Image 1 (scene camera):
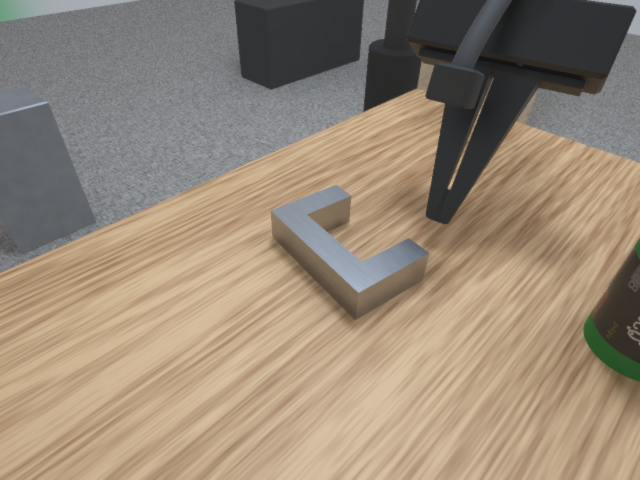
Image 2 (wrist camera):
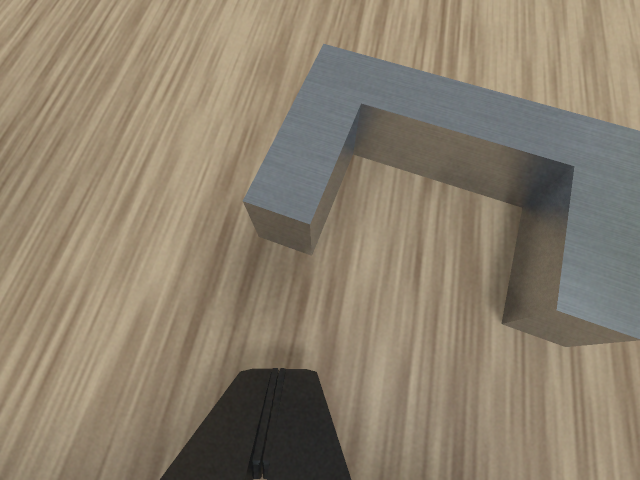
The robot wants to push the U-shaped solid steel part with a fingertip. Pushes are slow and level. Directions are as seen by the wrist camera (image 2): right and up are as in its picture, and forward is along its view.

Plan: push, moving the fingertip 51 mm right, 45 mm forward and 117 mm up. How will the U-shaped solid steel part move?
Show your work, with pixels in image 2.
The push goes from (279, 374) to (425, 25).
In image 2, it goes mostly up.
The center of mass is at (444, 170). Projected to the push's height, it's at (452, 157).
The push's line passes left of the center of mass.
Pushing up, left of the center of mass, turns it clockwise.
Answer: It slides, and turns clockwise by about 40° (seen from above).
